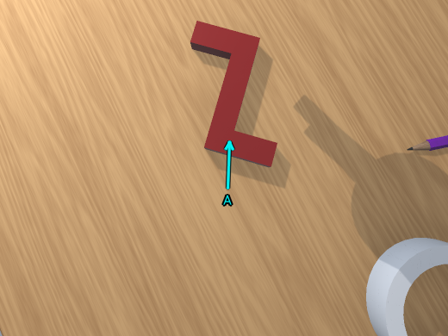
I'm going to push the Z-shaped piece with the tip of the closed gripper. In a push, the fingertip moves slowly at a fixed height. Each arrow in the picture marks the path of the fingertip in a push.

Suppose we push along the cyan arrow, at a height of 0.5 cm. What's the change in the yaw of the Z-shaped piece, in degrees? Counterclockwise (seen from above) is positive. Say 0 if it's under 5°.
0
